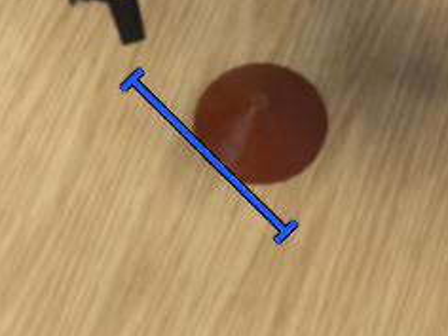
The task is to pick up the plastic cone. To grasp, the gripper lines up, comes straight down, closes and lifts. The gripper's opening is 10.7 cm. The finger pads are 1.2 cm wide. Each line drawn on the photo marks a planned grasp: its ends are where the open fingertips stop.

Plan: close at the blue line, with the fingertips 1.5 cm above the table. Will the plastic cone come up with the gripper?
No
